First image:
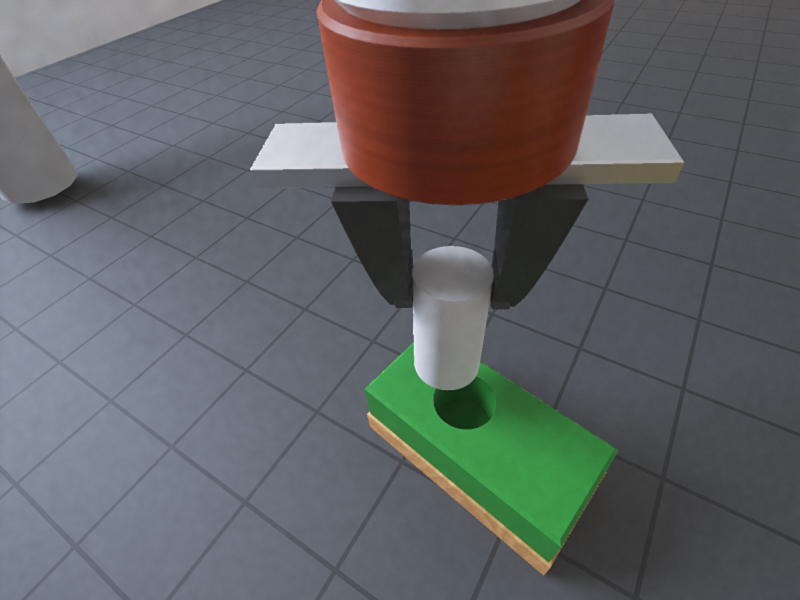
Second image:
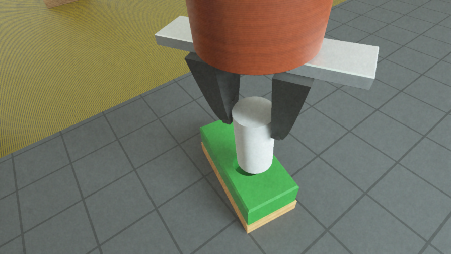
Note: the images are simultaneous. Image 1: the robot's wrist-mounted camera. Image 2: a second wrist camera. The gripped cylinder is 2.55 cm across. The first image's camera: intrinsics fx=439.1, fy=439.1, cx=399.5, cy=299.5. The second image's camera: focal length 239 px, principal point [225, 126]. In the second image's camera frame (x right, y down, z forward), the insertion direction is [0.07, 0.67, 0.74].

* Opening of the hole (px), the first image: [464, 400]
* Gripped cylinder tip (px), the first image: [446, 362]
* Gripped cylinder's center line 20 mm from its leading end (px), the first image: [448, 329]
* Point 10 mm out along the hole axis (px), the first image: [465, 387]
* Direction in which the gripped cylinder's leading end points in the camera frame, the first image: [0.04, 0.69, 0.72]
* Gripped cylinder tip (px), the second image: [254, 158]
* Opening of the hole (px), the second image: [248, 162]
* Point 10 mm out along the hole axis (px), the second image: [248, 154]
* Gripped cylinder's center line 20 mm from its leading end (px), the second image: [254, 141]
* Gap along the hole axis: 18 mm
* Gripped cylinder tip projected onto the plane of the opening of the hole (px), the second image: [254, 171]
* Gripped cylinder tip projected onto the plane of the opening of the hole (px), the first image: [446, 386]

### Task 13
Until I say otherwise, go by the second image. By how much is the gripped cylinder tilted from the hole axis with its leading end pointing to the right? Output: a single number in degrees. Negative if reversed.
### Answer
2

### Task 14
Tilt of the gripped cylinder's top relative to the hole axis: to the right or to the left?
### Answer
Left

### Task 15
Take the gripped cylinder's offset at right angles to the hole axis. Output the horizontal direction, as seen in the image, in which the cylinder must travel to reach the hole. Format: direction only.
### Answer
left

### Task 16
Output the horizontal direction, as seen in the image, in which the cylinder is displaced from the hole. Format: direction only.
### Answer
right

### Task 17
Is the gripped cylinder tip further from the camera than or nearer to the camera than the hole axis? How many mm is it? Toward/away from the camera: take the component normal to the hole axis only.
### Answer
9 mm nearer

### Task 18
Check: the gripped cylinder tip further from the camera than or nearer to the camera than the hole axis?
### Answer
Nearer
